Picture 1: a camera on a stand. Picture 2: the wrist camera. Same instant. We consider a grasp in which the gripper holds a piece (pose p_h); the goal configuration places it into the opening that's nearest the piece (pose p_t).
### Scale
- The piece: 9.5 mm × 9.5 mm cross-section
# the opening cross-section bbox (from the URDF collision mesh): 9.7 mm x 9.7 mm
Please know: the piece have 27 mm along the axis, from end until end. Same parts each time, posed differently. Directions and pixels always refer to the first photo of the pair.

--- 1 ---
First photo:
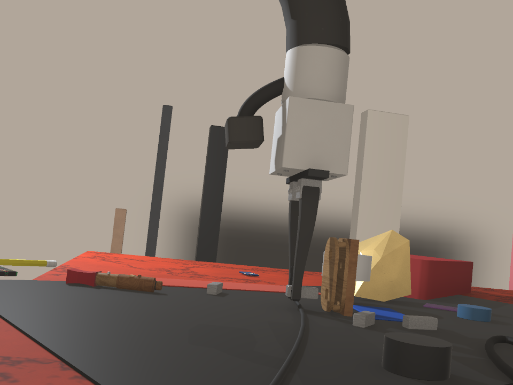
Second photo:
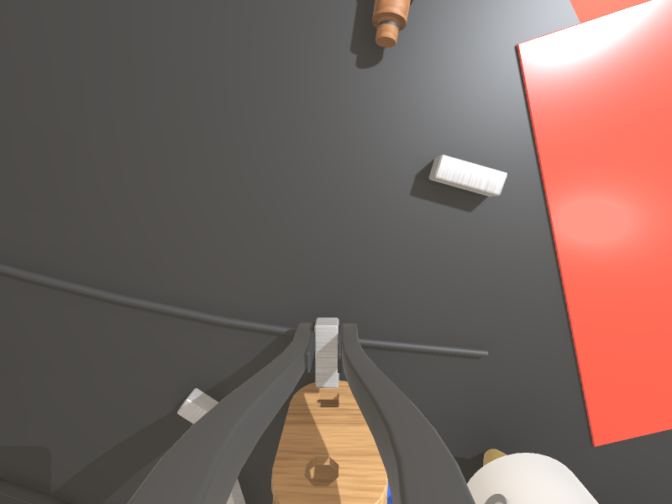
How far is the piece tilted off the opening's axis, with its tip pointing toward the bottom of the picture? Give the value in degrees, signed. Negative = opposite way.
0

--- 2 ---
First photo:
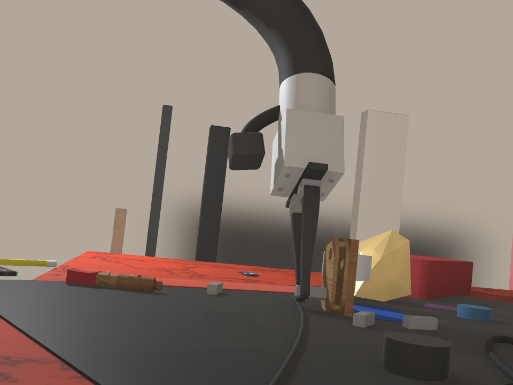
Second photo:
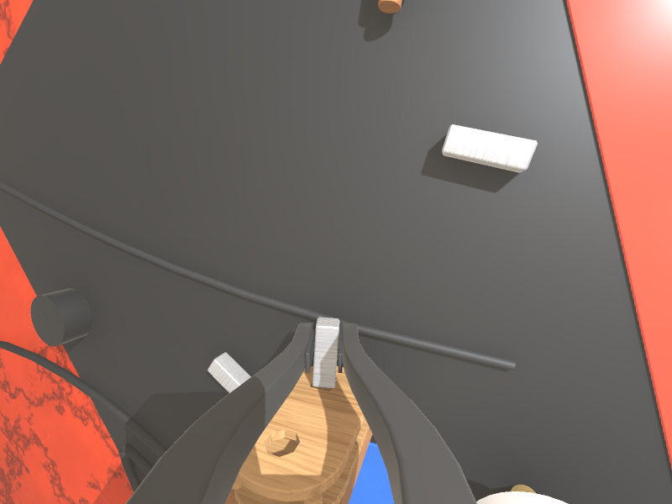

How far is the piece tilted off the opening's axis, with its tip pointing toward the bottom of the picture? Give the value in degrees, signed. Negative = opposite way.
0

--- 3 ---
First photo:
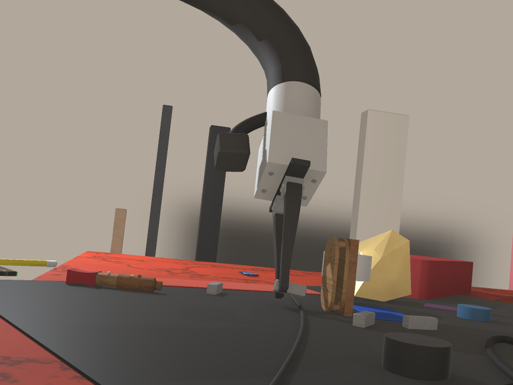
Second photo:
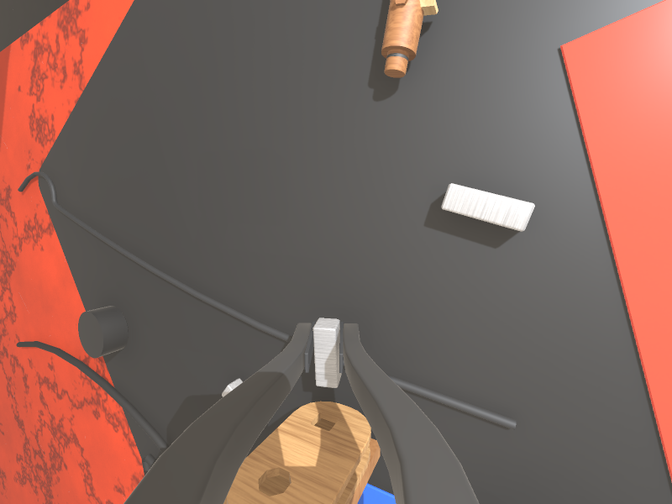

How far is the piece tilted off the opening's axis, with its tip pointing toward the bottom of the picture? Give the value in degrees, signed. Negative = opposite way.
8

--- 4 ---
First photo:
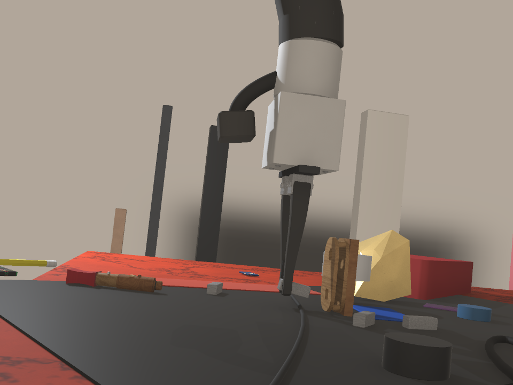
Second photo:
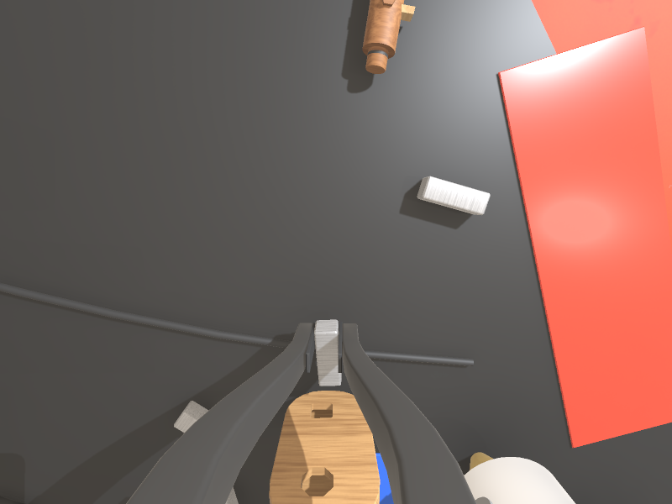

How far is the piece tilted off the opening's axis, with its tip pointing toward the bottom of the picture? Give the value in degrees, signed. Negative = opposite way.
10

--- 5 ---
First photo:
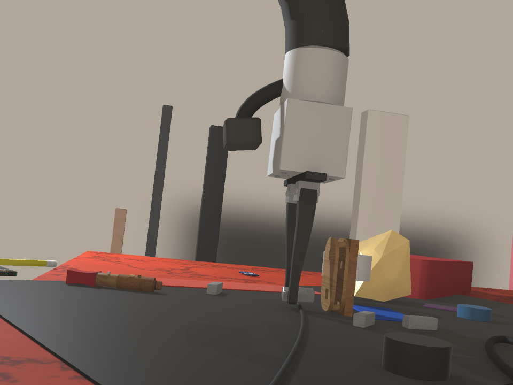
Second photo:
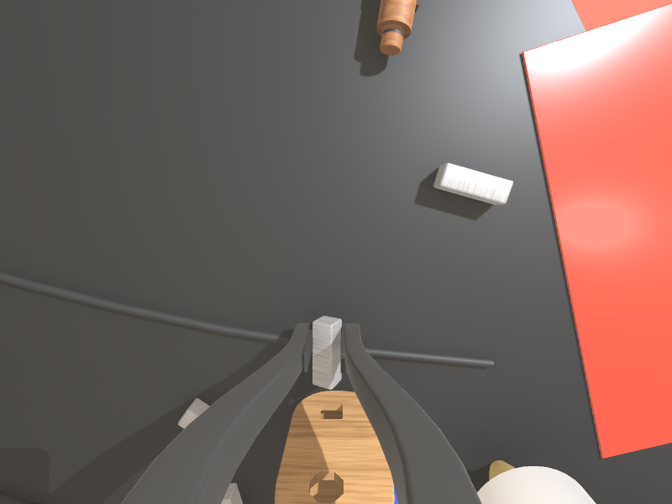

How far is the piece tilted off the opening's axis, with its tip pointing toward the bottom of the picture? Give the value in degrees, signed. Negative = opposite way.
-2

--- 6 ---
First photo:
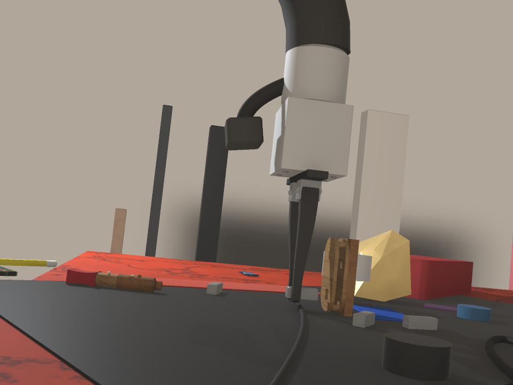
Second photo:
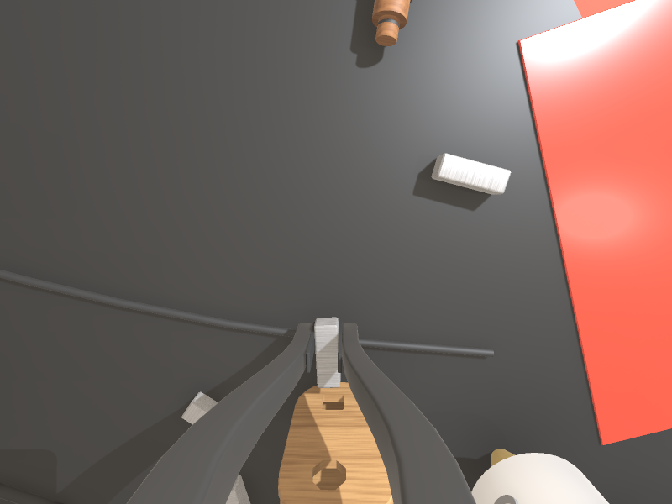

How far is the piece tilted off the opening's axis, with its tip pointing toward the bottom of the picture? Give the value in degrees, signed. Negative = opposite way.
0
